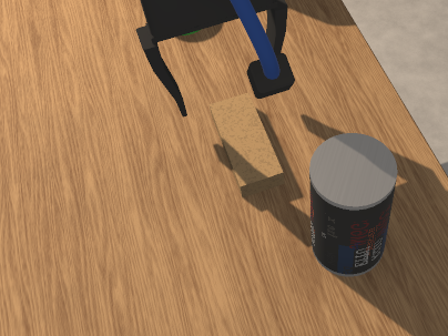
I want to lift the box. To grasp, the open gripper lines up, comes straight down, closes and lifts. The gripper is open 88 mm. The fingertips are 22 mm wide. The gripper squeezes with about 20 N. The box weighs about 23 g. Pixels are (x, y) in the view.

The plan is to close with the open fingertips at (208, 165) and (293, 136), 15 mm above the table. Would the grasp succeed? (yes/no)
yes
